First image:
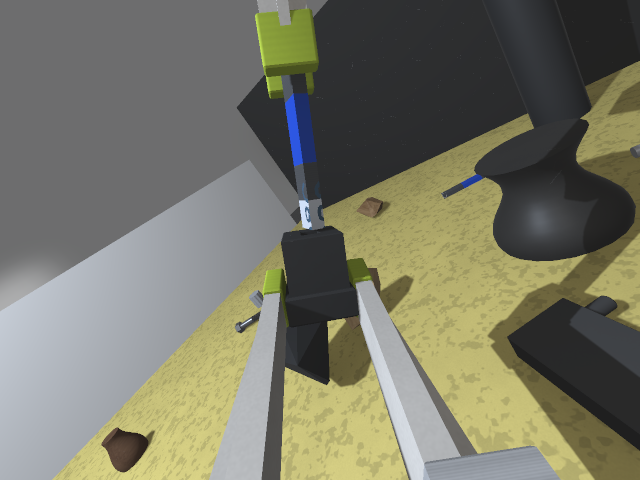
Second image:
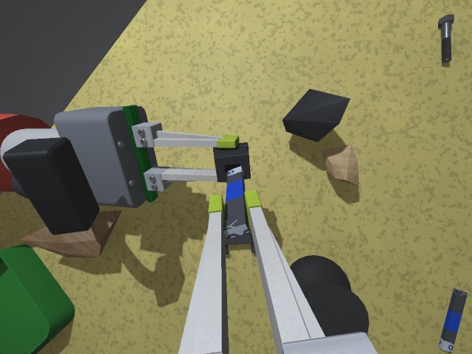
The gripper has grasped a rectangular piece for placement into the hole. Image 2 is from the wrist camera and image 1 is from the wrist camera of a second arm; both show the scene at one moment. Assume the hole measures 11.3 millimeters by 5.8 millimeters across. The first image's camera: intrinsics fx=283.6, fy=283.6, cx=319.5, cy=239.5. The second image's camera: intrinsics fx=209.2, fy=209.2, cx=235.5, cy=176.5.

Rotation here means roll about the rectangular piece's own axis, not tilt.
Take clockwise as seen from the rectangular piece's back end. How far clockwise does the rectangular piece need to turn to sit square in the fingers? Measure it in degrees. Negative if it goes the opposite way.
16
